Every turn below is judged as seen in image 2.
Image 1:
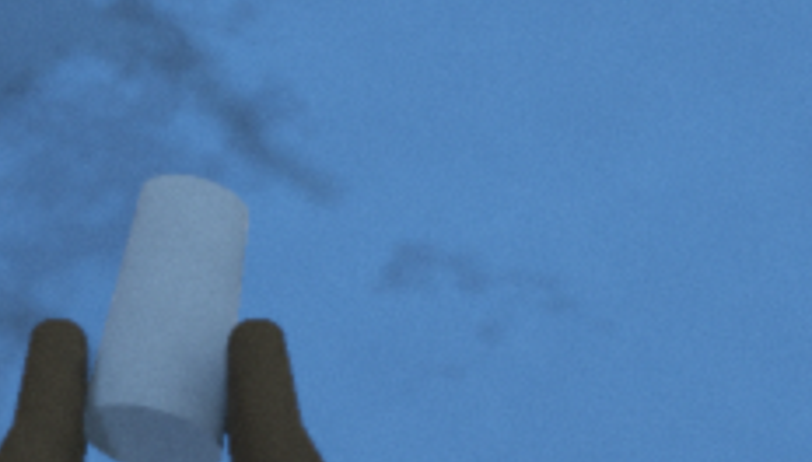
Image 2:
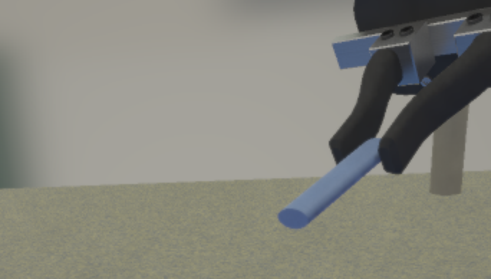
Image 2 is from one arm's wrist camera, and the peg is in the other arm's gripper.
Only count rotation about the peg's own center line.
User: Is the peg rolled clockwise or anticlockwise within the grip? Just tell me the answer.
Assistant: Anticlockwise
